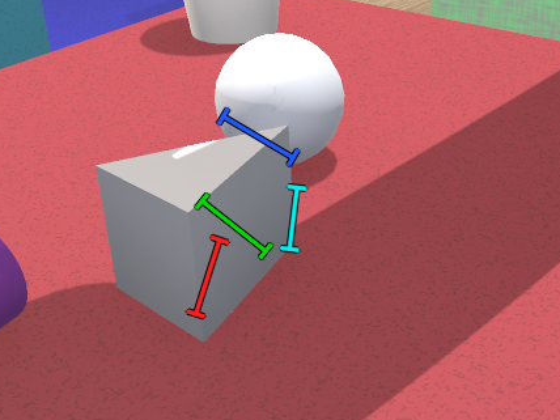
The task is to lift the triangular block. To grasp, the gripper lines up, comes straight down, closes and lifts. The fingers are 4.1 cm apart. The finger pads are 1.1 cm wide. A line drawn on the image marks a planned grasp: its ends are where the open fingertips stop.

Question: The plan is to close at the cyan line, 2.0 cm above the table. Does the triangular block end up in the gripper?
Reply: Yes.
